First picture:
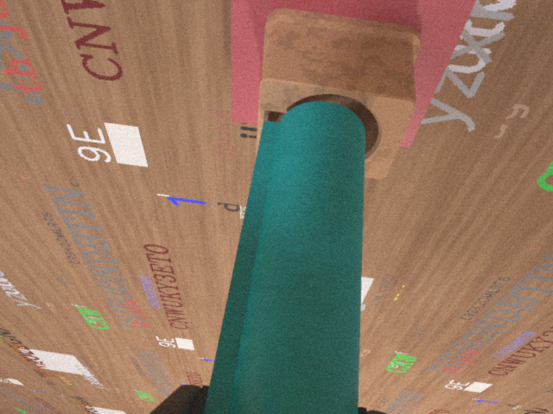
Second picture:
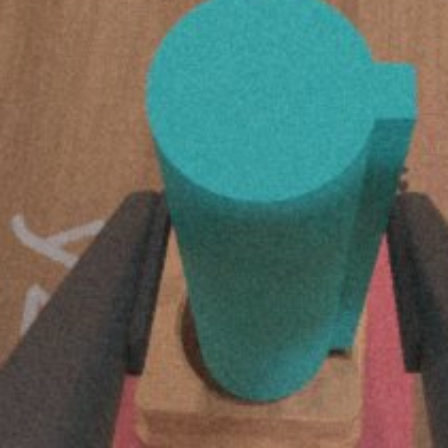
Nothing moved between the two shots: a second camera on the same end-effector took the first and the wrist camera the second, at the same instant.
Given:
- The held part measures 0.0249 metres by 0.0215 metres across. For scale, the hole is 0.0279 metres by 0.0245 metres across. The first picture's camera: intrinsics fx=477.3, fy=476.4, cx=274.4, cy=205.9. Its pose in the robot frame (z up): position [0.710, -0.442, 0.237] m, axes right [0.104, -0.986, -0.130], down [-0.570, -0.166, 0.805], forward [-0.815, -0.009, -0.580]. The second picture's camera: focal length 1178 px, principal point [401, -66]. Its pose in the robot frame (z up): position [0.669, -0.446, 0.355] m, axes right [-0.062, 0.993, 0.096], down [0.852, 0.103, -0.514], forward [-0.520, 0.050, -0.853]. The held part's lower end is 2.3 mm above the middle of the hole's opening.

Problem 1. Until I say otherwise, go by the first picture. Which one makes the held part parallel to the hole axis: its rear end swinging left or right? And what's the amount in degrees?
0°
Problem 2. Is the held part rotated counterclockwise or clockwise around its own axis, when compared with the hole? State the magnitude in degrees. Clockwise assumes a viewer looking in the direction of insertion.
Counterclockwise, 3°
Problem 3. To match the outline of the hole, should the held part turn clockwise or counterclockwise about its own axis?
Clockwise
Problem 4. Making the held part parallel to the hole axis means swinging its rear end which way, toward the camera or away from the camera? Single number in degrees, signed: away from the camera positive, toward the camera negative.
0
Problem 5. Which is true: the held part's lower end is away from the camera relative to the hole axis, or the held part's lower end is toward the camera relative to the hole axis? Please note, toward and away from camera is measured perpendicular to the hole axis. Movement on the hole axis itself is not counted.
Toward
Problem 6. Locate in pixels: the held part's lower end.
[321, 134]
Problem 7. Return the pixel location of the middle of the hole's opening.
[328, 134]
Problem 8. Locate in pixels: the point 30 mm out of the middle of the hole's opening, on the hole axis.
[319, 234]
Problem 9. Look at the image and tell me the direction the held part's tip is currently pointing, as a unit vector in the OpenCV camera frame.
[0.13, -0.80, 0.58]
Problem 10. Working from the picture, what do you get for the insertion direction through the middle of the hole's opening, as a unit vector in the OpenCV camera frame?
[0.13, -0.80, 0.58]
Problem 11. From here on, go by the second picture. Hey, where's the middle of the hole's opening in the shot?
[254, 323]
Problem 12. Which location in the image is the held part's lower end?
[265, 331]
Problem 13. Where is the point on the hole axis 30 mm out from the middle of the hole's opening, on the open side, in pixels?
[252, 275]
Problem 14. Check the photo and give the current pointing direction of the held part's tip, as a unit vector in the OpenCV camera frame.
[-0.10, 0.51, 0.85]
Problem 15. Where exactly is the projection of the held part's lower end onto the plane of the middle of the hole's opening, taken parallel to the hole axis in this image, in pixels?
[265, 335]
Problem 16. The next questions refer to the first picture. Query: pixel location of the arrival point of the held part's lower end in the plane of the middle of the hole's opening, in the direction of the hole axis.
[321, 128]
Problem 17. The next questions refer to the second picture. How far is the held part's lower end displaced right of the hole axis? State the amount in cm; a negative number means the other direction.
+0.20
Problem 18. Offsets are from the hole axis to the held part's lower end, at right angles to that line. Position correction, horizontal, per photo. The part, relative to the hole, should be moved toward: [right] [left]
Left
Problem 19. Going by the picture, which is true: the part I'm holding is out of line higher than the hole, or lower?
lower
